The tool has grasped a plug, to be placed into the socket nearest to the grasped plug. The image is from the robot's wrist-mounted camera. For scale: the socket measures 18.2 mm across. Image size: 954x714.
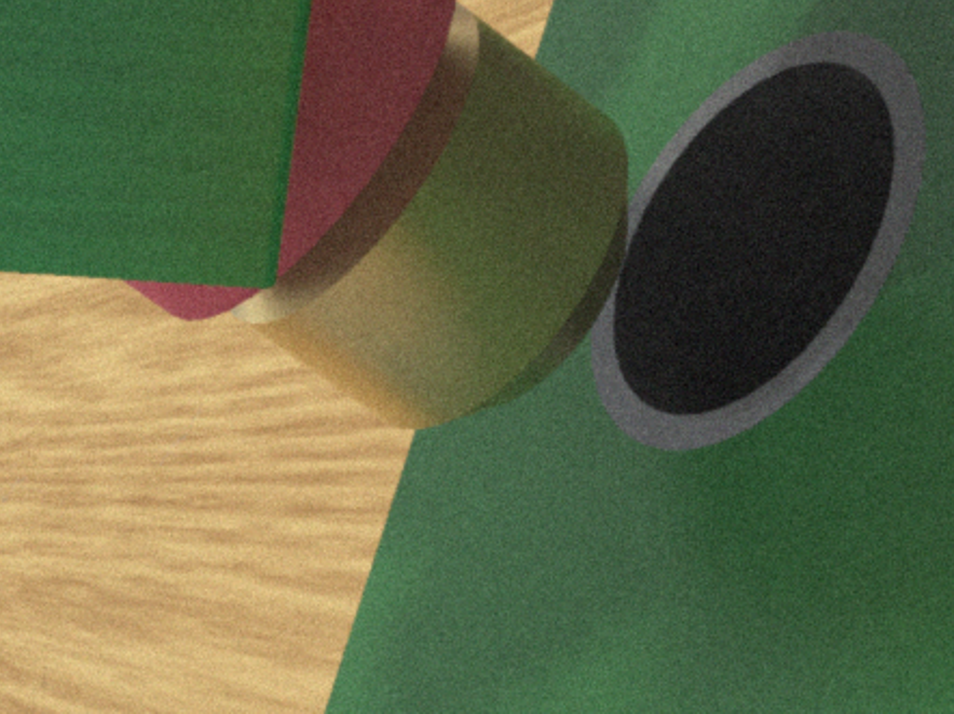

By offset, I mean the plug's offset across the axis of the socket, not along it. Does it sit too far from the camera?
Yes.

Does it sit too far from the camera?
Yes.

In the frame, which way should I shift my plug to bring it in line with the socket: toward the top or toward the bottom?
top

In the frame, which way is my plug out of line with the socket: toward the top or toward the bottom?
bottom

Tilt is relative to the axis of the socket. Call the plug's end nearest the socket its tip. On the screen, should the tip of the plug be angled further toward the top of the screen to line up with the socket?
Yes

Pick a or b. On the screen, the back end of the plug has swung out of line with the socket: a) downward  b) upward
b
